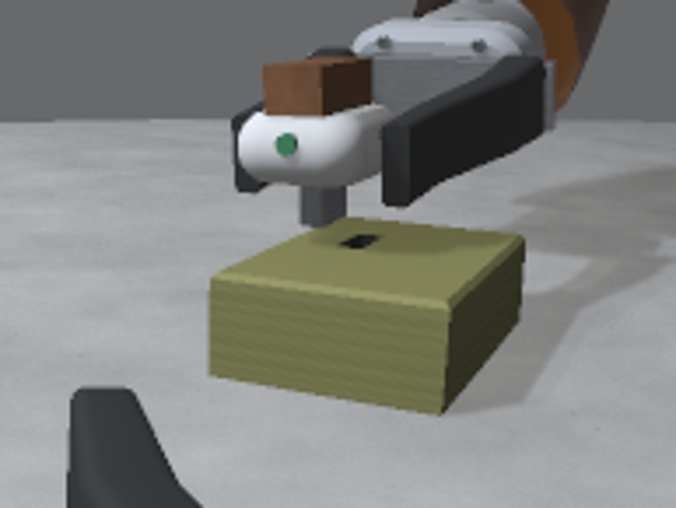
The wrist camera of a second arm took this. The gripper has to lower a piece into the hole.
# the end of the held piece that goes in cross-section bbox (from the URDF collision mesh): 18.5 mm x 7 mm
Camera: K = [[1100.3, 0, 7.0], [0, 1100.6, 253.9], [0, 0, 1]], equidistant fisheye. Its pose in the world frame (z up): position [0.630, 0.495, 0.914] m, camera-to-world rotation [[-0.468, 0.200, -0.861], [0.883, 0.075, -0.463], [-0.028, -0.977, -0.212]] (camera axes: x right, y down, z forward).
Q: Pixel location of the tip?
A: (323, 220)

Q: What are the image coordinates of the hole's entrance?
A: (360, 241)

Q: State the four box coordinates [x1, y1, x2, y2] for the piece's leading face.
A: [301, 214, 344, 227]

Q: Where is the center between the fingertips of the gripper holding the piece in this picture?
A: (318, 160)

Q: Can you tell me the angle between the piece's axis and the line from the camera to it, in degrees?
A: 79

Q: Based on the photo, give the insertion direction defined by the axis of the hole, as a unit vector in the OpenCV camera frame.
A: [0.03, 0.98, 0.21]

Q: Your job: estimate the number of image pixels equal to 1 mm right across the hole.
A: 3.7

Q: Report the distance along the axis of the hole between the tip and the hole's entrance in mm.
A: 5.3 mm

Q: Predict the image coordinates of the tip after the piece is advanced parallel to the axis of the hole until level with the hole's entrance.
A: (323, 240)

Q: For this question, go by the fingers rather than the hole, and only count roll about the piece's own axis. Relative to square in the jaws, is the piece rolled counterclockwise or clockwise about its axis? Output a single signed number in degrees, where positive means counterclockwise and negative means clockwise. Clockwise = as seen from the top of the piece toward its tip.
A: 0

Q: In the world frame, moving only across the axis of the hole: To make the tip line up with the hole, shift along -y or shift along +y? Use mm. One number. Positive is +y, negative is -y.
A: 9.6

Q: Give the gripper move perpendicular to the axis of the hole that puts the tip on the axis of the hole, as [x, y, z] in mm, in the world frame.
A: [-2.9, 9.6, 0.0]

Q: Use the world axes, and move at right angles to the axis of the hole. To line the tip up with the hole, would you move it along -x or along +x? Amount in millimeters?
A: Can't tell exactly from this view: somewhere between 10.0 mm -x and 6.0 mm +x. I'd look again from closer, or from another side.

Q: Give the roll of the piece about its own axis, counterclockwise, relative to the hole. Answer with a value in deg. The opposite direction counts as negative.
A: -1

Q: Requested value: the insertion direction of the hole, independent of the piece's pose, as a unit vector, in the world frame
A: [0.00, 0.00, -1.00]
